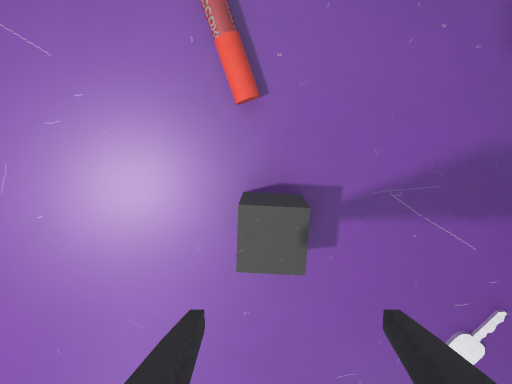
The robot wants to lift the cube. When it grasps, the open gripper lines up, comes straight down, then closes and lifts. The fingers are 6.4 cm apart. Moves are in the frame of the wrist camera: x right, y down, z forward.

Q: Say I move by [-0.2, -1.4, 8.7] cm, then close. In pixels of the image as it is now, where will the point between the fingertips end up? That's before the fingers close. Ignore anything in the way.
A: [273, 241]

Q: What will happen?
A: It's held firmly, and lifts cleanly.

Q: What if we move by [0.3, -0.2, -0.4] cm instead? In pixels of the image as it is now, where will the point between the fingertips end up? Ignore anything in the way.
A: [302, 317]

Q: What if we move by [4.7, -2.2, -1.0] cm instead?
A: [441, 265]

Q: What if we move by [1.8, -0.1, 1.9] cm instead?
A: [329, 296]

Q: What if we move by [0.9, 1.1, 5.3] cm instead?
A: [298, 298]

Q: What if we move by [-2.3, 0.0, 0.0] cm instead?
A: [230, 319]

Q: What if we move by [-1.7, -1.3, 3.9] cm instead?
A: [248, 259]

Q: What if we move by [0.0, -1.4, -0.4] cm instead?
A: [294, 284]

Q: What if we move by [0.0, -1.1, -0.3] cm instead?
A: [294, 291]
